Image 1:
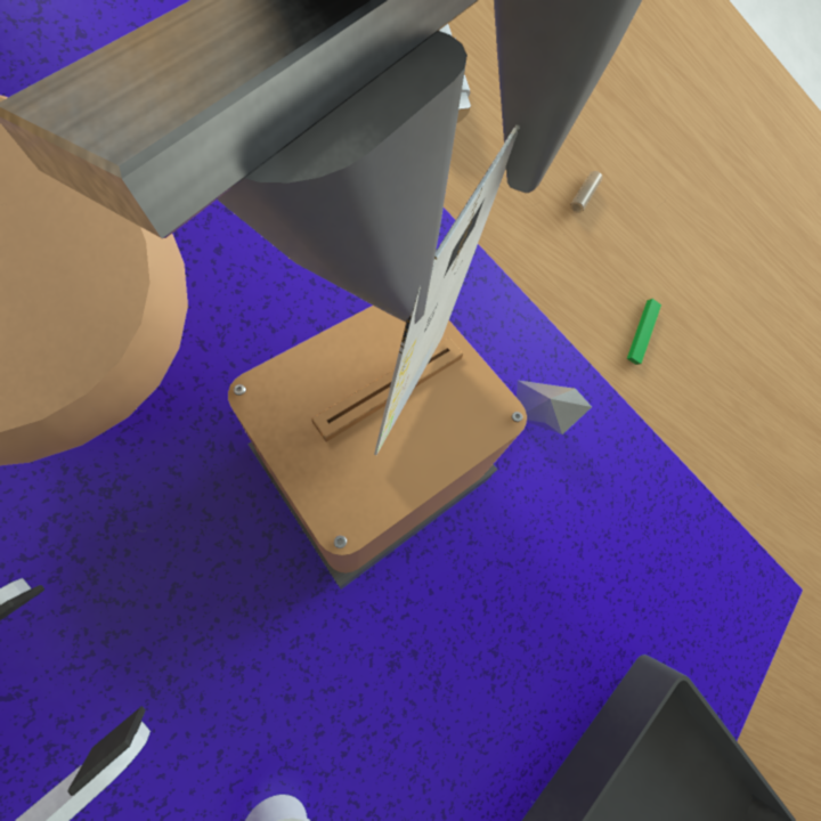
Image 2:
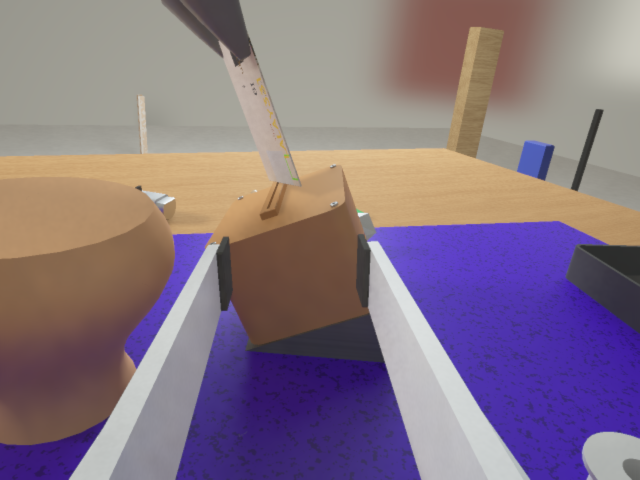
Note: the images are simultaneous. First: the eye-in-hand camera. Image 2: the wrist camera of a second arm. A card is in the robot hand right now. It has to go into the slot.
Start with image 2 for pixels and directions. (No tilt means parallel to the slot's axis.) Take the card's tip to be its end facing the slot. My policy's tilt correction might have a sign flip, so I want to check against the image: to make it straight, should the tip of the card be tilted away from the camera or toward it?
The tip should be tilted away from the camera.
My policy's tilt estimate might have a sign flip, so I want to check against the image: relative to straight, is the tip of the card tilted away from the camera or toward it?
The tip is tilted toward the camera.
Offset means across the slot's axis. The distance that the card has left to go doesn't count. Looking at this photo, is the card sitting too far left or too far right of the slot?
It's sitting too far right.
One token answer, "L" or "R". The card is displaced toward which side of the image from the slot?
R
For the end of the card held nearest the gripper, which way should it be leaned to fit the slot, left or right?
left
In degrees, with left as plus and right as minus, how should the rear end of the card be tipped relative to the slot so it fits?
+1.5°
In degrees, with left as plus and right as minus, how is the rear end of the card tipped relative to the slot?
-1.5°
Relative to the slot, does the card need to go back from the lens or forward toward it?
Forward toward the lens, 0.8 mm.
